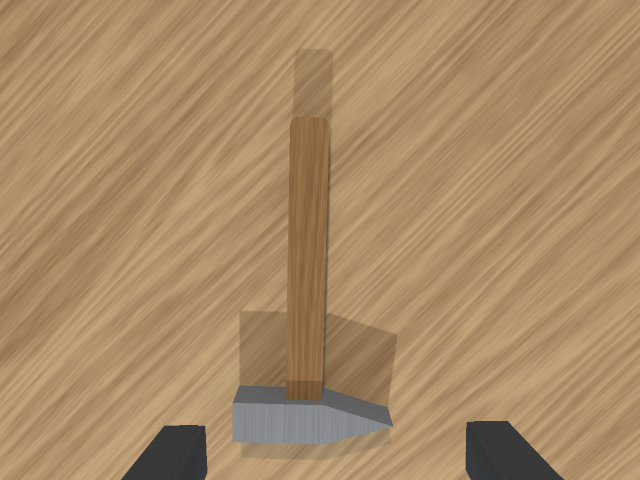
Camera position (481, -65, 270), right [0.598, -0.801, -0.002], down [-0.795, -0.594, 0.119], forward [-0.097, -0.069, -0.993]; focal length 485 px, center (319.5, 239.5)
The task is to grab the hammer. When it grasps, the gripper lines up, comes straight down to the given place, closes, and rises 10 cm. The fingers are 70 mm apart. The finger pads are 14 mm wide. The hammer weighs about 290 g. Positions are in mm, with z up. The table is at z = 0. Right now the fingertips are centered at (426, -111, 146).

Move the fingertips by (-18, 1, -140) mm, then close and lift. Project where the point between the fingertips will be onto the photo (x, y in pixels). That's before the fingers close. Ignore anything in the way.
(308, 334)

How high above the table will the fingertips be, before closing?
6 mm

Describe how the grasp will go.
It's held firmly, and lifts cleanly.
